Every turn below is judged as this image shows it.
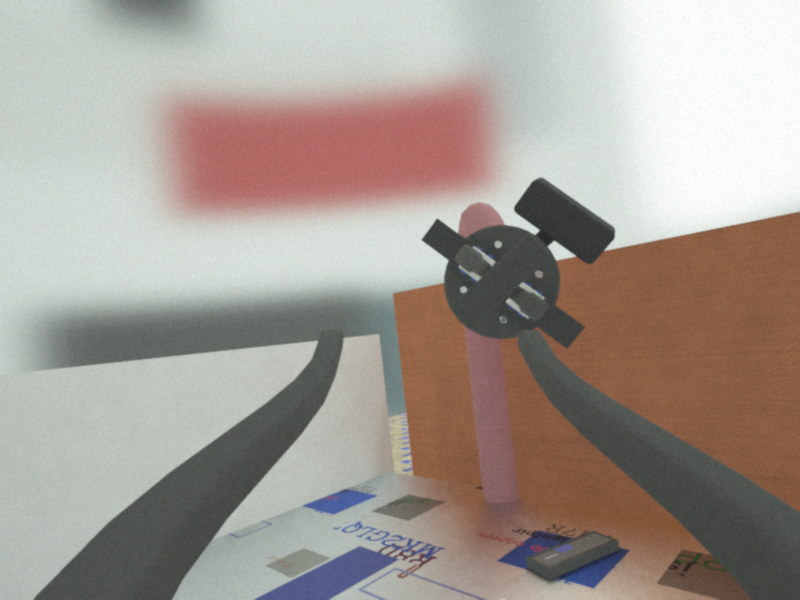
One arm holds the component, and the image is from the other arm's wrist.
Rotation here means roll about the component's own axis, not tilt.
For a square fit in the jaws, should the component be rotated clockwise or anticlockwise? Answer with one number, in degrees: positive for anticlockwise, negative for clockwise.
9.9
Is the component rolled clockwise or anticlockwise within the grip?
clockwise
